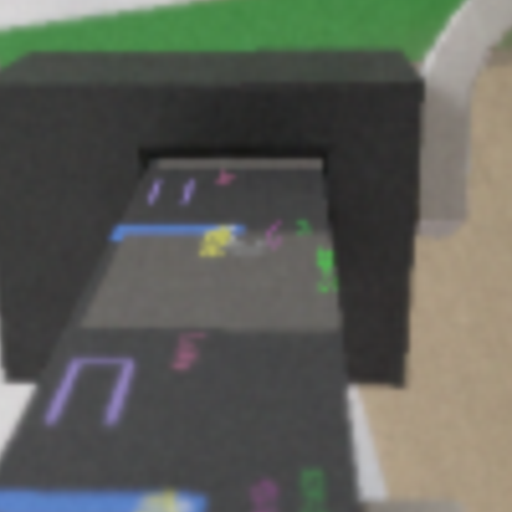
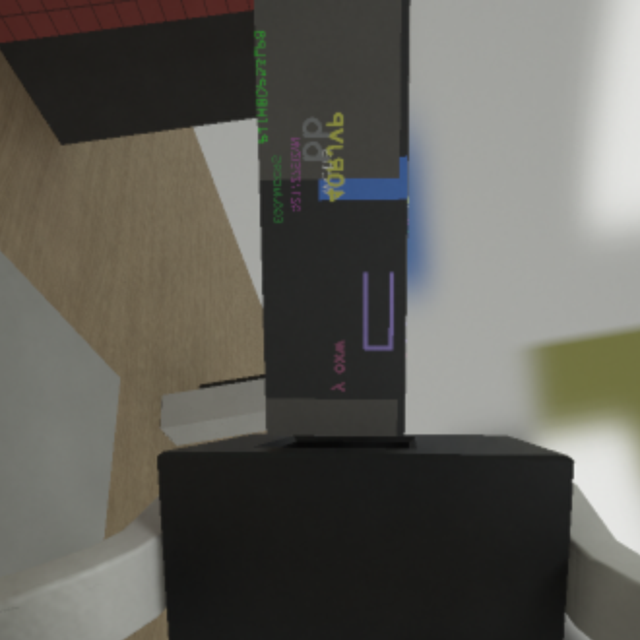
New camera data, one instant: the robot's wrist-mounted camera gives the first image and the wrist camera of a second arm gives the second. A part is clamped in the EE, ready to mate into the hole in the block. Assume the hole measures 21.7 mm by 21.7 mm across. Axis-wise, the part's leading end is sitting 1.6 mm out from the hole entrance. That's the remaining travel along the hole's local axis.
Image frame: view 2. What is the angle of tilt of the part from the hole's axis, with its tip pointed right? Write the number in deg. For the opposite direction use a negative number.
-0.1

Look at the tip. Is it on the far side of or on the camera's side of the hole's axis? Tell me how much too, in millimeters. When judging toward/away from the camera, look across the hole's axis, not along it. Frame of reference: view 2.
0.6 mm to the camera's side

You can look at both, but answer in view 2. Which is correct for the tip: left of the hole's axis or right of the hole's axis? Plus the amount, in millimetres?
0.1 mm left
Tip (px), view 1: (237, 241)
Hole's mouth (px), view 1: (237, 243)
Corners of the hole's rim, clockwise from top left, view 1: (147, 154), (328, 154), (323, 327), (153, 326)
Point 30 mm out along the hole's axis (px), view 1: (226, 321)
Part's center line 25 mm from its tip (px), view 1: (227, 305)
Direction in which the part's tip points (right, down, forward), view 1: [0.06, -0.43, 0.90]
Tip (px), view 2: (344, 431)
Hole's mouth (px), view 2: (345, 441)
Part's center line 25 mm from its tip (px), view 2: (343, 274)
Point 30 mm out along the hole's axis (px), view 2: (343, 253)
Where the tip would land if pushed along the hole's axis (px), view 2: (344, 441)
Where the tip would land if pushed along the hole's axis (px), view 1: (237, 238)
